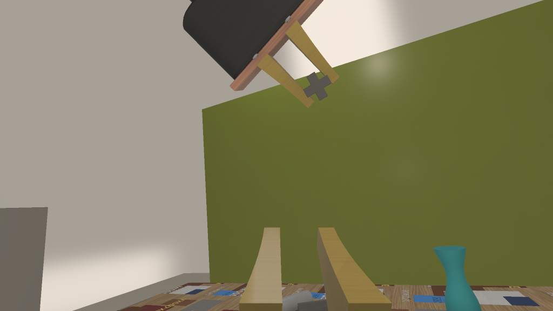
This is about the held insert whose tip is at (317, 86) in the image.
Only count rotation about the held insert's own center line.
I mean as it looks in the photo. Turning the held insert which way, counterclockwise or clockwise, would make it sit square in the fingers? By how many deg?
Counterclockwise, 14°

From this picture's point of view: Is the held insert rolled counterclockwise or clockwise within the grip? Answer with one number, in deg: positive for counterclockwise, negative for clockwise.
-14
